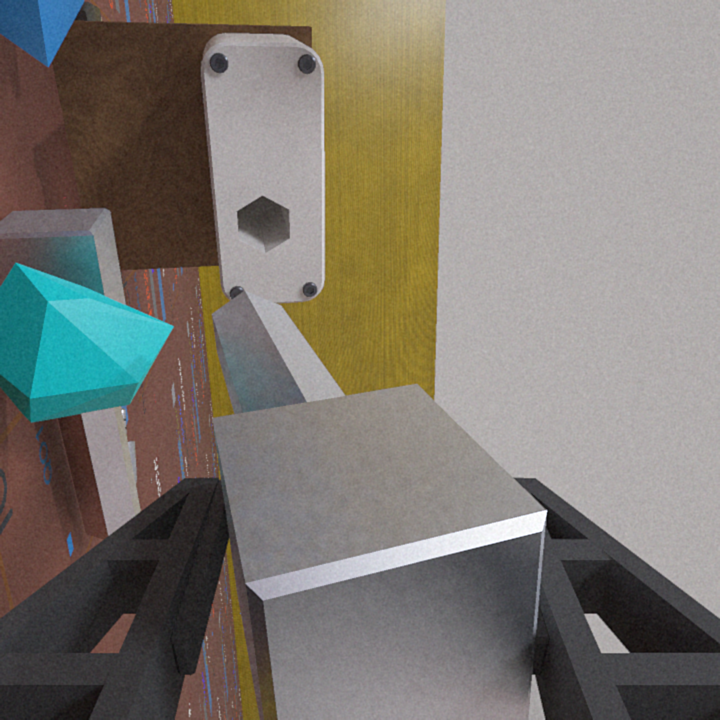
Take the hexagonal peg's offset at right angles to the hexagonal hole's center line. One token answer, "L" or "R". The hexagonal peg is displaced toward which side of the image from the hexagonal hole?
L
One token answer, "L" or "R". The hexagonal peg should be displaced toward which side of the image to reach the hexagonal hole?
R
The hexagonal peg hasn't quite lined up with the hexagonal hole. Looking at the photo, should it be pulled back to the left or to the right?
It should be pulled back to the right.
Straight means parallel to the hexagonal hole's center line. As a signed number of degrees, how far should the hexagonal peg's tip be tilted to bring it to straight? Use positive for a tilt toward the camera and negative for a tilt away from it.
+9°
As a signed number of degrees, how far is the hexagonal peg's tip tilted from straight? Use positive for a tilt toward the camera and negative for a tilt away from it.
-9°
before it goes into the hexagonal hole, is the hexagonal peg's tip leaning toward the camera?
no
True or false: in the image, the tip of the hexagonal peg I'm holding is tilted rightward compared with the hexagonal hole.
False
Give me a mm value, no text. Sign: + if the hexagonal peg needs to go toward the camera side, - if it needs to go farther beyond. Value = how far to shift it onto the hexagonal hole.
-3
